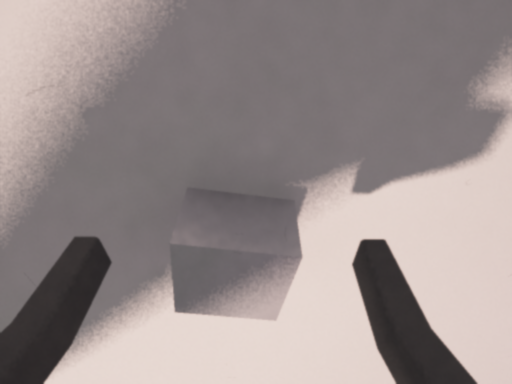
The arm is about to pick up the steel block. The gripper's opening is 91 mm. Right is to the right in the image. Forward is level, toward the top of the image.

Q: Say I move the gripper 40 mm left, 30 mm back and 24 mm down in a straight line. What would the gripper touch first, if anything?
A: The steel block
